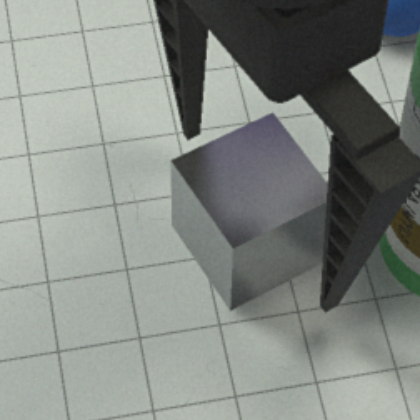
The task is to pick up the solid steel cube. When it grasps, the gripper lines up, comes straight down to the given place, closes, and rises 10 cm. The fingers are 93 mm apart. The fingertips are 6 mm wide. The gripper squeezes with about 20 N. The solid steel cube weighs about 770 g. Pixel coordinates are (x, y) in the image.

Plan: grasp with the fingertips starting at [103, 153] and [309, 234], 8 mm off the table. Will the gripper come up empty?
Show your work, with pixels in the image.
Way in: a finger hits the solid steel cube at [313, 185].
Answer: Yes
